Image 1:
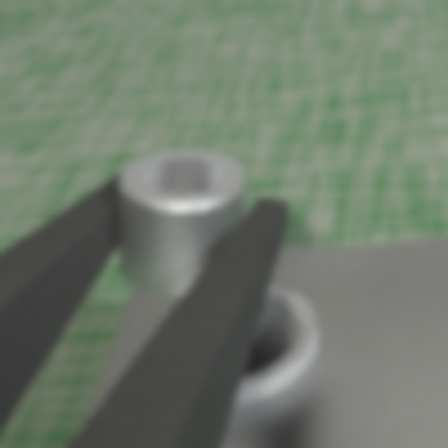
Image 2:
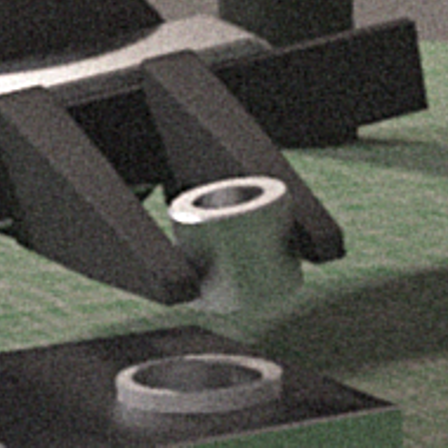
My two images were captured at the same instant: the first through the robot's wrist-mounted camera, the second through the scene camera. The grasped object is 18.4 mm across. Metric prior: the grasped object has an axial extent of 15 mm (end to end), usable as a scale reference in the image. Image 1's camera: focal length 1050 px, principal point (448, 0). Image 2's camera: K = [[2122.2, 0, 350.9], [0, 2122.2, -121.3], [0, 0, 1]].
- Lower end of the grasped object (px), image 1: (181, 261)
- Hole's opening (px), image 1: (235, 334)
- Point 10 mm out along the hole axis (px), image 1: (225, 281)
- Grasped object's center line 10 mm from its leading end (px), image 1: (183, 203)
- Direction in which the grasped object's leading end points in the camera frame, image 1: [-0.11, 0.95, 0.30]
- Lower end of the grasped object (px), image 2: (244, 289)
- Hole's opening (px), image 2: (199, 374)
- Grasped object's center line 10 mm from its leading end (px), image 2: (233, 226)
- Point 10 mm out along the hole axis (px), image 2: (197, 308)
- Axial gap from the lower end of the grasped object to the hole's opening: 12.5 mm
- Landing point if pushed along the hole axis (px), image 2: (246, 371)
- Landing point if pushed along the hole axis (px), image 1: (195, 328)
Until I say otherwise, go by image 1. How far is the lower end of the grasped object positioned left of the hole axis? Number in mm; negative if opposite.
+5.8
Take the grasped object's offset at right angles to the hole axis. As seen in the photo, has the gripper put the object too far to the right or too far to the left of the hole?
It has put it too far to the left.
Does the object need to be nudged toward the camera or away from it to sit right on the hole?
Toward it
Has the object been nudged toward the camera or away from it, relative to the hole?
Away from it
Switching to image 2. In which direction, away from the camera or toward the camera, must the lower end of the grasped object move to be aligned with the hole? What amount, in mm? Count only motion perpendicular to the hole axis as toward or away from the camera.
Toward, 0.6 mm
